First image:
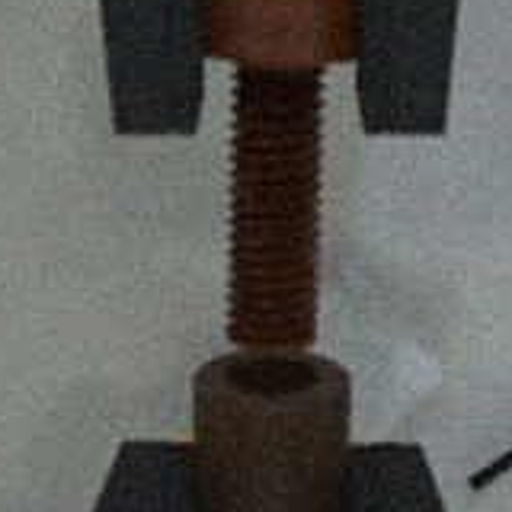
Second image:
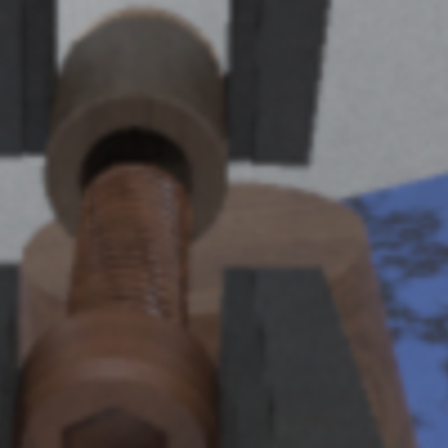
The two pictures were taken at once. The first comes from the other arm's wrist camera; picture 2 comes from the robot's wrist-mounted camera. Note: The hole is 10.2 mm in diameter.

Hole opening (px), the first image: (272, 375)
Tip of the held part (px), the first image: (271, 340)
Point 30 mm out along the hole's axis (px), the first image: (274, 84)
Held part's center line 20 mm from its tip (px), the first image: (276, 146)
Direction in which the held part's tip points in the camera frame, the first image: [-0.03, 0.94, 0.34]
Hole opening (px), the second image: (136, 179)
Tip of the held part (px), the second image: (136, 211)
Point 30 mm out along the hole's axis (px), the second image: (126, 334)
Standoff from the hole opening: 3.2 mm
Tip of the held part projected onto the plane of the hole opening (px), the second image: (137, 197)
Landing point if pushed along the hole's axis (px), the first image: (271, 369)
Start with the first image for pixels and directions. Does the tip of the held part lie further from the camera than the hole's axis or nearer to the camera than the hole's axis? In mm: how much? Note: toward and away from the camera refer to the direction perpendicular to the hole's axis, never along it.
1.7 mm further
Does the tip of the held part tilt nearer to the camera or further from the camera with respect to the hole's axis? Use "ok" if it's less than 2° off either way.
Nearer
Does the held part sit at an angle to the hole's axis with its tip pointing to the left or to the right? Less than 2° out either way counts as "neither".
neither
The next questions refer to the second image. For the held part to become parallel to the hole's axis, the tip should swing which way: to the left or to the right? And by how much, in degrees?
0.9° left
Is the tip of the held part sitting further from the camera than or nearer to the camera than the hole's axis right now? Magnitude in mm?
1.7 mm further
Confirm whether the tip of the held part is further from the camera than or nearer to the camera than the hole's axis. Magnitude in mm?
1.7 mm further
